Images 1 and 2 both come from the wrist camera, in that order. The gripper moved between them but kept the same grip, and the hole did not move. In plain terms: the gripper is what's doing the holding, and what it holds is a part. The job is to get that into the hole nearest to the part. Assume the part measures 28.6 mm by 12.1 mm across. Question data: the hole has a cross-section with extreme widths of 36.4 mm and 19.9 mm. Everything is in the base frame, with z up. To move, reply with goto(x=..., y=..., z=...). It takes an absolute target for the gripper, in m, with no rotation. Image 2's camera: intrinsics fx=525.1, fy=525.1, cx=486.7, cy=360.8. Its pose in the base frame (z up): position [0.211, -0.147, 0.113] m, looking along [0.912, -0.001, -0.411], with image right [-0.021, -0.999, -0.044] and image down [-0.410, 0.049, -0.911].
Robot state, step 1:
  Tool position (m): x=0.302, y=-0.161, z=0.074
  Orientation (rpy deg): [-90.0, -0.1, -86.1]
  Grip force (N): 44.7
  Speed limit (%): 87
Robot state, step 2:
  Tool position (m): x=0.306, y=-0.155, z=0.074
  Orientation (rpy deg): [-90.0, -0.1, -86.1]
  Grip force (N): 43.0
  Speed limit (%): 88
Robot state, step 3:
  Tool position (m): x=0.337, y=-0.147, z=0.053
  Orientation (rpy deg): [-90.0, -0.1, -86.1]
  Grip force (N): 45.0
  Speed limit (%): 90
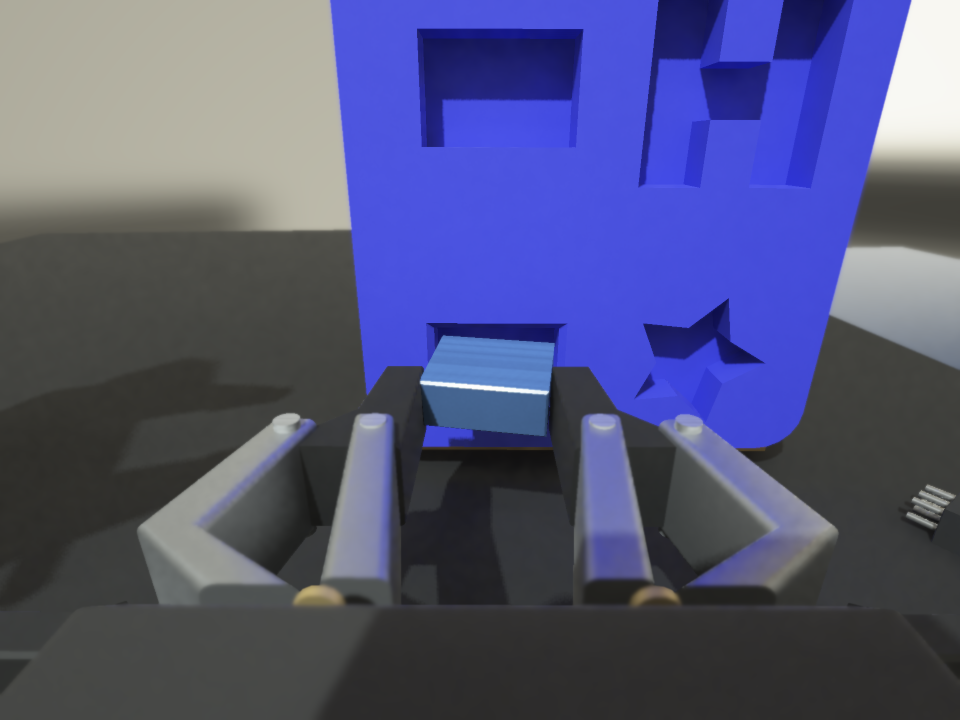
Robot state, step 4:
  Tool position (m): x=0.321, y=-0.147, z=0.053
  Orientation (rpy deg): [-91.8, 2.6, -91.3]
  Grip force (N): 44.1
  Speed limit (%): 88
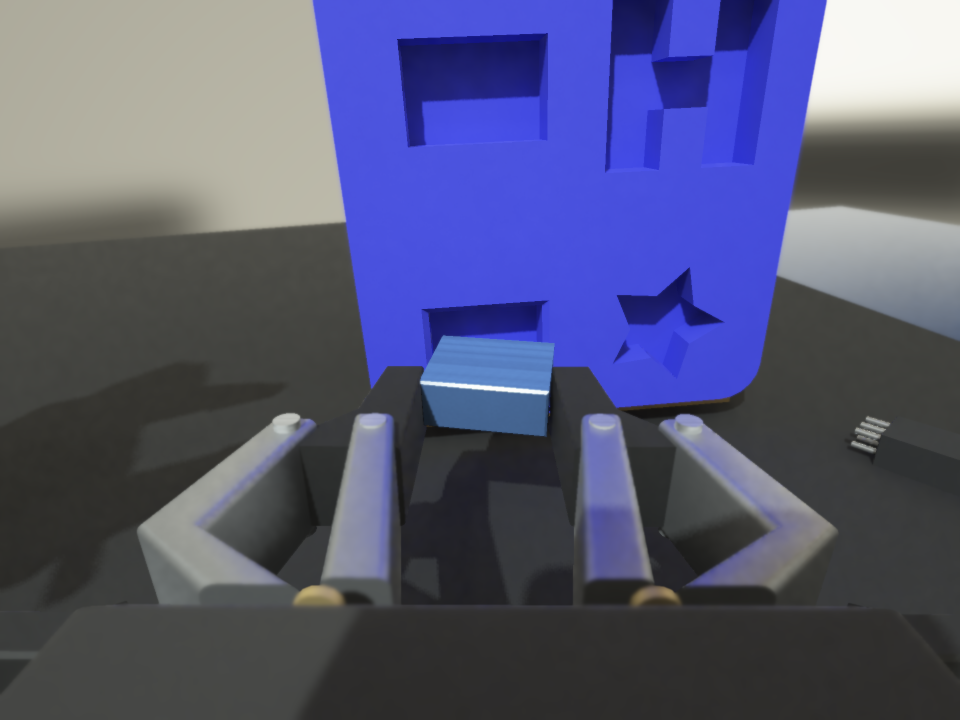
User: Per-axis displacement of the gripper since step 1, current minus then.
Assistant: x=0.019, y=0.014, z=-0.021

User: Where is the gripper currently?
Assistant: x=0.321, y=-0.147, z=0.053

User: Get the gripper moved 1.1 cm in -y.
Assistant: goto(x=0.321, y=-0.158, z=0.053)

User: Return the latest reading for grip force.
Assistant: 44.1 N
